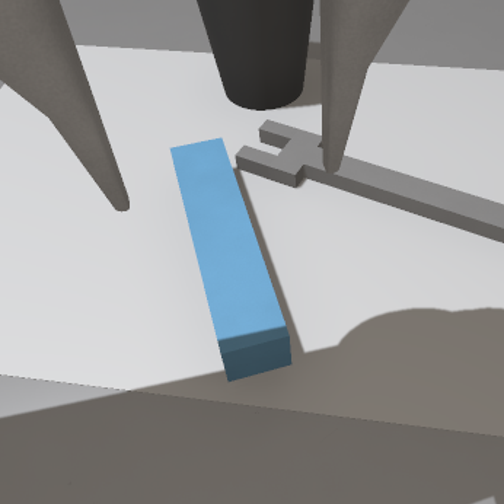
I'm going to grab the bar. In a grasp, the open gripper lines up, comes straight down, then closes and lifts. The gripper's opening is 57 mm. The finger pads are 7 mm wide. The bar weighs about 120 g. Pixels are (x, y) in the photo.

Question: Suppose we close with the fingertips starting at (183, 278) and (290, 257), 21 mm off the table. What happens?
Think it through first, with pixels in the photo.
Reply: Way in: clear.
The fingers overlap it by 6 mm from their tips.
Width at the pads: 32 mm
Once gripped, the pads press on it about 5° from head-on.
Weight: about 120 g
Center of mass: (224, 245), 25 mm horizontally from the middle of where it's gripped
The pads can hold that.
Answer: It's held firmly, and lifts cleanly.
